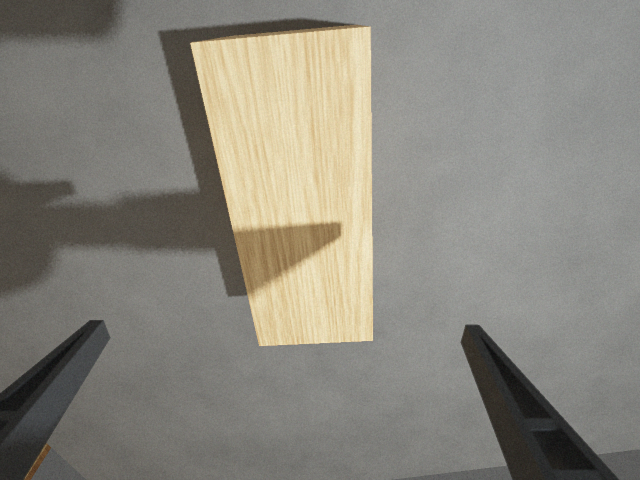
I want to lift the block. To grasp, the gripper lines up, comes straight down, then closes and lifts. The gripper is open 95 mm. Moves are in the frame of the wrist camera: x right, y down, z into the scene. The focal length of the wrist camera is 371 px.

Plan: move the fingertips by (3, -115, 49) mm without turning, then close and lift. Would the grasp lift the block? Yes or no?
No

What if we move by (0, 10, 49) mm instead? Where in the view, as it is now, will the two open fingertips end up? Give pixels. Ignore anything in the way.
(177, 324) and (415, 327)

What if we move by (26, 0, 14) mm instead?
(219, 318) and (532, 322)

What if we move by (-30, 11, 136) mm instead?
(182, 294) and (332, 296)
